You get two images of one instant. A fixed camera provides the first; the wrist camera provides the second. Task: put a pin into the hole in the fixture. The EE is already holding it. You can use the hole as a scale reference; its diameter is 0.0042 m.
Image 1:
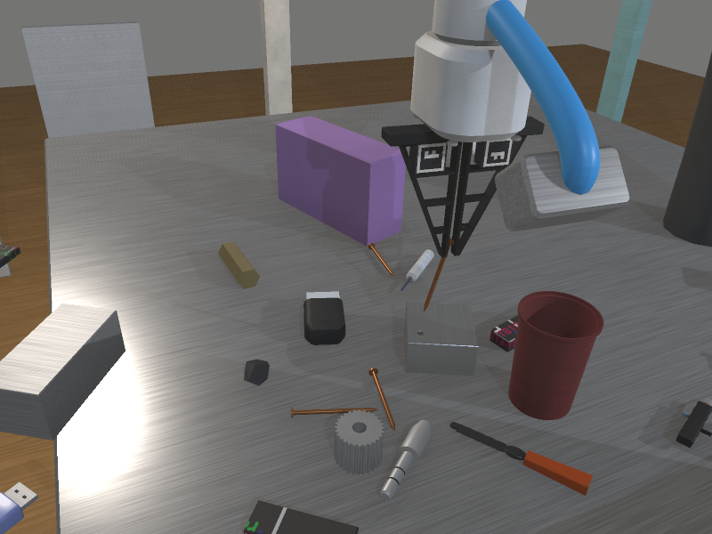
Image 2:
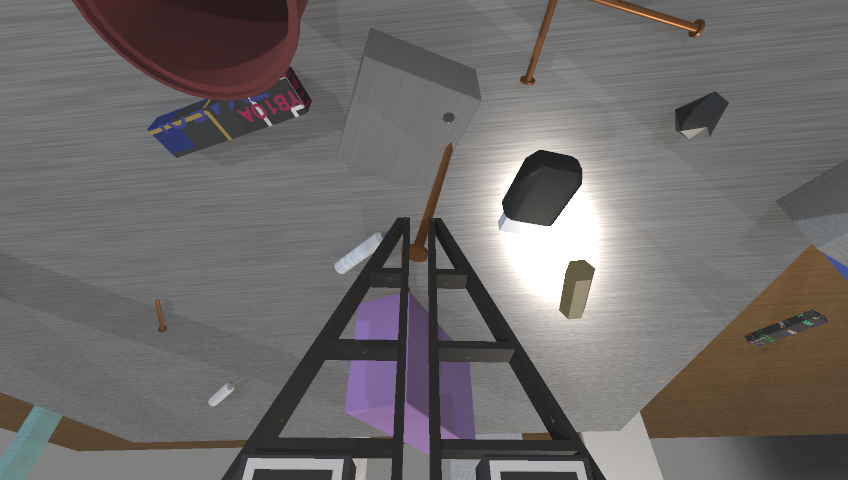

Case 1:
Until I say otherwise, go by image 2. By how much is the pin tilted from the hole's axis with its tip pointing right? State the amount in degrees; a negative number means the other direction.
+12.4

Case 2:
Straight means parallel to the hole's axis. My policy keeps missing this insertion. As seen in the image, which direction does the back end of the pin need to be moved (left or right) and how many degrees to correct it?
Right, 12.4 degrees

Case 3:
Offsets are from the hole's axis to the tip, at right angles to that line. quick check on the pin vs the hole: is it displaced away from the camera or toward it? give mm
toward the camera, 1.6 mm

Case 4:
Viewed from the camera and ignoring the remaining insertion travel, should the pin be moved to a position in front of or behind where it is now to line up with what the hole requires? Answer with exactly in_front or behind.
behind

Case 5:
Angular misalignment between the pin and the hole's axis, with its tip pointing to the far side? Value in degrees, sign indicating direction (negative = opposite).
+3.4

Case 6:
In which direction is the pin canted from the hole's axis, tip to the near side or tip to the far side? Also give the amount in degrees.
Far side, 3.4°

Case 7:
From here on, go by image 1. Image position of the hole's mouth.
x=420, y=333

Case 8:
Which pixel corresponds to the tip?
x=424, y=311

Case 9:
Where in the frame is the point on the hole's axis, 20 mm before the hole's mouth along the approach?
x=423, y=307

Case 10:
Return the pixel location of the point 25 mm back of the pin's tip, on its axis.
x=436, y=277

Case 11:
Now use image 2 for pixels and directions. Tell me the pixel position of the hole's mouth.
x=448, y=117

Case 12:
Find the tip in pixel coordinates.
x=451, y=143

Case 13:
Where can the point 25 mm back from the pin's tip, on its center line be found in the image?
x=436, y=190

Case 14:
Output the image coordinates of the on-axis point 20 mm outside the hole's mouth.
x=451, y=150

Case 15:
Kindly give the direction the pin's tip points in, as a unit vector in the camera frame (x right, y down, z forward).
[0.22, -0.71, 0.67]

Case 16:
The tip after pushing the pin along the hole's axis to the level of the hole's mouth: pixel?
x=448, y=113

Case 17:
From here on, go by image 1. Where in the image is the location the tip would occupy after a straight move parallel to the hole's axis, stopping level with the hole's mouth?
x=421, y=334
